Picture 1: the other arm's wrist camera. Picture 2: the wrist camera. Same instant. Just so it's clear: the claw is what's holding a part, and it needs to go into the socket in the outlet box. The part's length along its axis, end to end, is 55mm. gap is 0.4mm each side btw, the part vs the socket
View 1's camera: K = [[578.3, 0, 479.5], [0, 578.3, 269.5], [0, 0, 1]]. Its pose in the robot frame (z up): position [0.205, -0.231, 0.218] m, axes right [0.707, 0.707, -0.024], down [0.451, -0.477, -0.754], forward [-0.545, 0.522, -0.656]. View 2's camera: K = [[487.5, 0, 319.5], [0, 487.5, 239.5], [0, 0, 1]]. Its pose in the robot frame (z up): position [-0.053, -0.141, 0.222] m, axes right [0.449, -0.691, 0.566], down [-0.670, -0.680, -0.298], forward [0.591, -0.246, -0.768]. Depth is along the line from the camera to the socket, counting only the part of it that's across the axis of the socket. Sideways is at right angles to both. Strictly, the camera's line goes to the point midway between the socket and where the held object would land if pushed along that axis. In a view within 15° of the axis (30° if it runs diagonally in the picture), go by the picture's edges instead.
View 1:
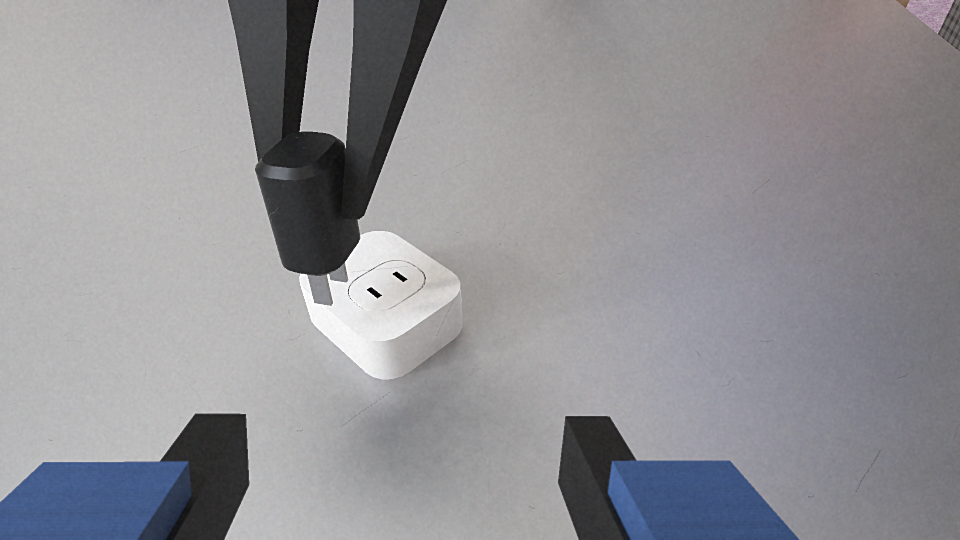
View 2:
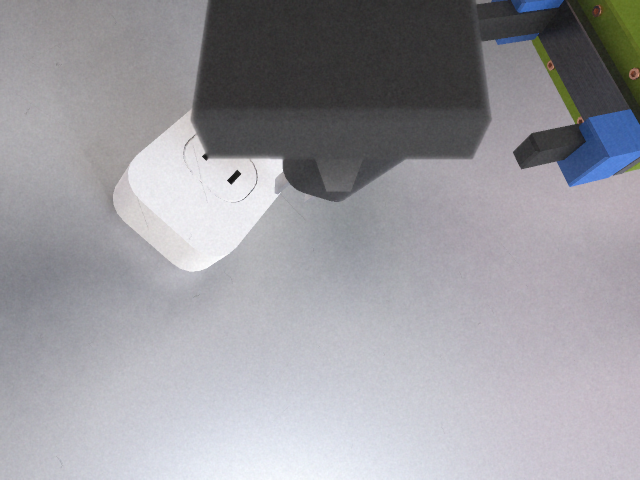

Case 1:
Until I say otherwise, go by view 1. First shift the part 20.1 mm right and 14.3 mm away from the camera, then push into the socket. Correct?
No. Tilt the part's top 2 degrees toward the camera, pivoting on its bottom. Twist it 31 degrees clockwise, as seen from its top. Then make that move, and guide it straight in.
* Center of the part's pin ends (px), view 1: (332, 292)
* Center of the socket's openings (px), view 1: (387, 284)
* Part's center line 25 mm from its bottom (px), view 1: (318, 233)
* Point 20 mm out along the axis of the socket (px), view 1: (380, 244)
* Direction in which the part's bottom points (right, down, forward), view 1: [0.01, 0.78, 0.62]
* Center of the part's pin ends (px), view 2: (291, 191)
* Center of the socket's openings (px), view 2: (222, 165)
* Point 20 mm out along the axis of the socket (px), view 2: (245, 141)
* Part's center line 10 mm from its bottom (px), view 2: (304, 180)
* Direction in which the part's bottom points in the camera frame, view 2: [-0.53, 0.31, 0.79]
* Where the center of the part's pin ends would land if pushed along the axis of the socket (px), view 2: (272, 205)
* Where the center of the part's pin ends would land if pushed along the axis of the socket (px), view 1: (339, 321)
